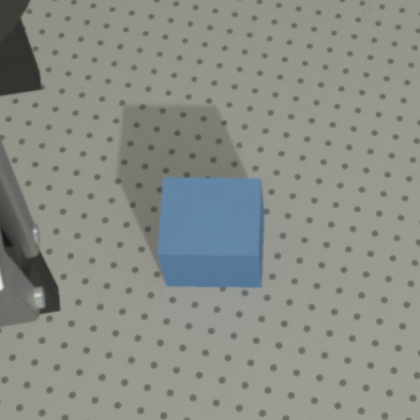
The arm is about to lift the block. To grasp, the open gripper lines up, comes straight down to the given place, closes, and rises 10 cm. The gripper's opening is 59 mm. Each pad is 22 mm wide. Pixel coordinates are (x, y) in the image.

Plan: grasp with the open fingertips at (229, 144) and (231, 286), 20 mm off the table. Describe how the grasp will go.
It's held firmly, and lifts cleanly.
